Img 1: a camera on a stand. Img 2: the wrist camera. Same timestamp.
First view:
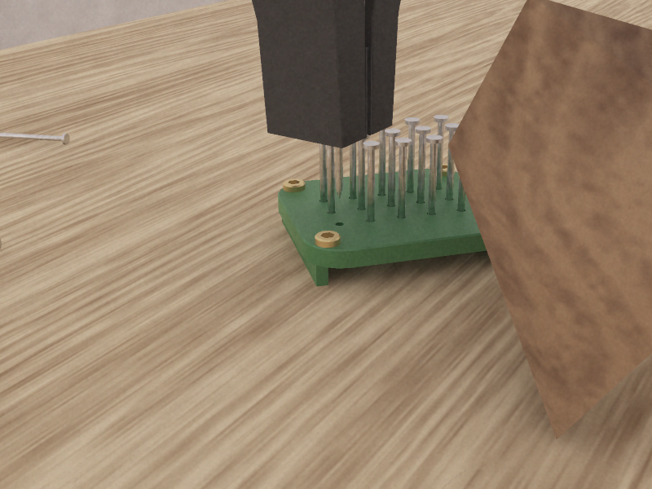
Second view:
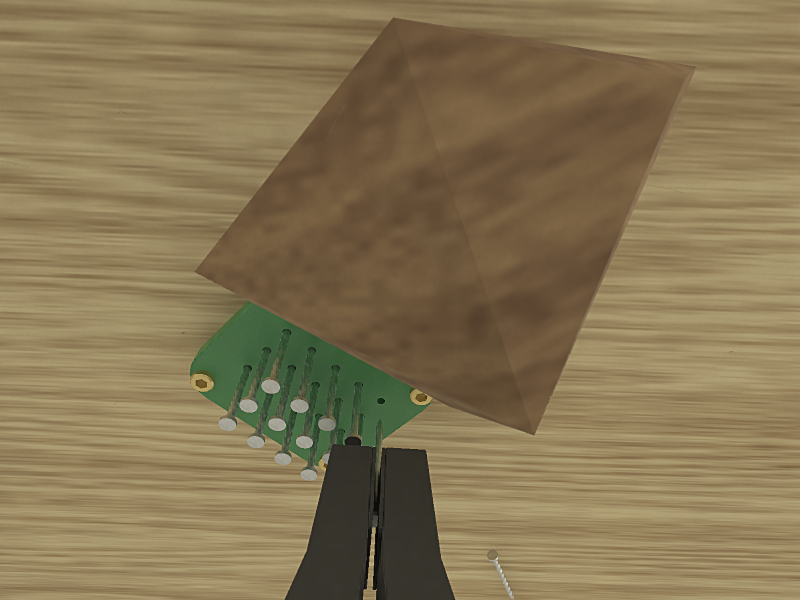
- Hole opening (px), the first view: (339, 224)
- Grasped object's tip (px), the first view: (339, 198)
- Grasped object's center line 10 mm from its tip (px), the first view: (339, 160)
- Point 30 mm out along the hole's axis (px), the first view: (338, 109)
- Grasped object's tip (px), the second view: (380, 419)
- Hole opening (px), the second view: (380, 401)
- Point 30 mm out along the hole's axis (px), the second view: (376, 490)
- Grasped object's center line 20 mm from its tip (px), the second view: (376, 480)
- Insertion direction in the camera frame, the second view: [0.00, -0.54, 0.84]
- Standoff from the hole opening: 7.0 mm
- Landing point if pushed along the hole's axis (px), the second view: (380, 401)
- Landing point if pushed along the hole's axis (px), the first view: (339, 224)
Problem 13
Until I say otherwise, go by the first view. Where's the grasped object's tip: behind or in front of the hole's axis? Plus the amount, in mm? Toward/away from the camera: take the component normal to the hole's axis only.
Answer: 0.0 mm
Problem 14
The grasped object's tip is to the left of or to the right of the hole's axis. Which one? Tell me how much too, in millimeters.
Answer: 0.0 mm
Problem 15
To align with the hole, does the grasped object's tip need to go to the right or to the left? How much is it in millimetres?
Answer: 0.0 mm
